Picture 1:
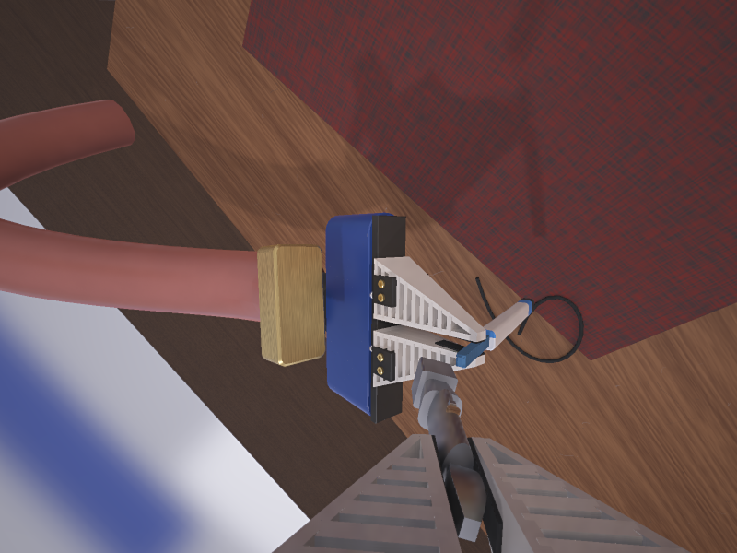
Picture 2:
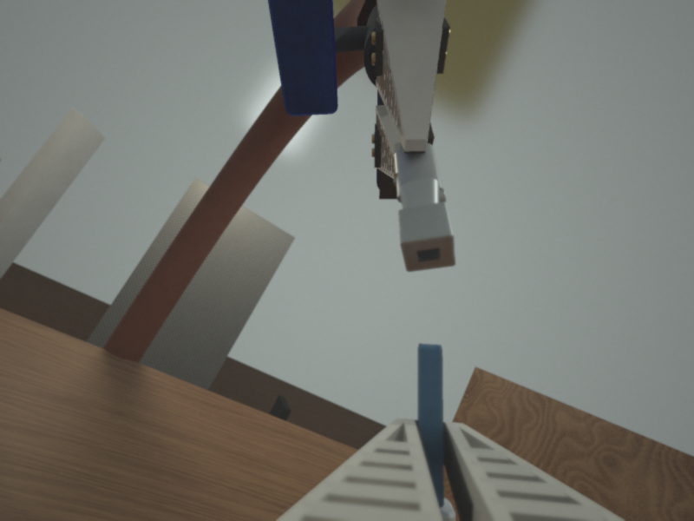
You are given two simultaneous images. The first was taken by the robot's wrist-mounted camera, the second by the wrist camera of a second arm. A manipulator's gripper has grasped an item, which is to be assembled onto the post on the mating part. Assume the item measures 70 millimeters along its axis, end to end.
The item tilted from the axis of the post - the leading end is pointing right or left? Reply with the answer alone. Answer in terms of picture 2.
Right
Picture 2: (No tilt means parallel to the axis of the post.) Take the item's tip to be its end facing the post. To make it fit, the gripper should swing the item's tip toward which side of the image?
Left
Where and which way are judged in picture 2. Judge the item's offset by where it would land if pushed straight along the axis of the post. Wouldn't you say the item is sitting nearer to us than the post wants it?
Yes
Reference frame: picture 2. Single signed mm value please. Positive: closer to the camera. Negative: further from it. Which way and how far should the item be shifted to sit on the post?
-2.7
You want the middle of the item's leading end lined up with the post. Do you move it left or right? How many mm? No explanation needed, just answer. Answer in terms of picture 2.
Right, 0.3 mm
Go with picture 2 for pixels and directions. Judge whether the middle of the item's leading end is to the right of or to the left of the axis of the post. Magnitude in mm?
Left, 0.3 mm
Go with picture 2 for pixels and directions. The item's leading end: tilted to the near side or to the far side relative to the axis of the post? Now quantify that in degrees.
Near side, 29.9 deg
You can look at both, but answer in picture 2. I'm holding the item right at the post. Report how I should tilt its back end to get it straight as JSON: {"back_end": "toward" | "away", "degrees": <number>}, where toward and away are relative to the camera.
{"back_end": "toward", "degrees": 29.9}
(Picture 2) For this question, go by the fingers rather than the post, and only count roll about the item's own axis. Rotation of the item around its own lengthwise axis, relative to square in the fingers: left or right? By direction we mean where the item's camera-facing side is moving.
Left
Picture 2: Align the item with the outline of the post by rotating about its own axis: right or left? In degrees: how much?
Right, 12.8 deg
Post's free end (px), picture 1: [460, 361]
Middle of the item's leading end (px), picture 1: [431, 377]
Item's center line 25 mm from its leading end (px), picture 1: [439, 408]
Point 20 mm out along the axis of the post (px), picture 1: [441, 377]
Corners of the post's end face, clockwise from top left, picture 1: [455, 354], [464, 356], [464, 368], [455, 366]
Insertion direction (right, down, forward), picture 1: [0.57, -0.10, 0.81]
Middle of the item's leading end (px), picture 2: [428, 255]
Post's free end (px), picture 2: [429, 344]
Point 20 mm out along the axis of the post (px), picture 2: [429, 270]
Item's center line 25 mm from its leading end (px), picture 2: [420, 199]
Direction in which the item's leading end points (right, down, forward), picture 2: [-0.06, 0.73, -0.68]
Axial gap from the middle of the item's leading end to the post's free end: 23.7 mm
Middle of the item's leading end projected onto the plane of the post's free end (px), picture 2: [428, 344]
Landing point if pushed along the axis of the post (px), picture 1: [454, 358]
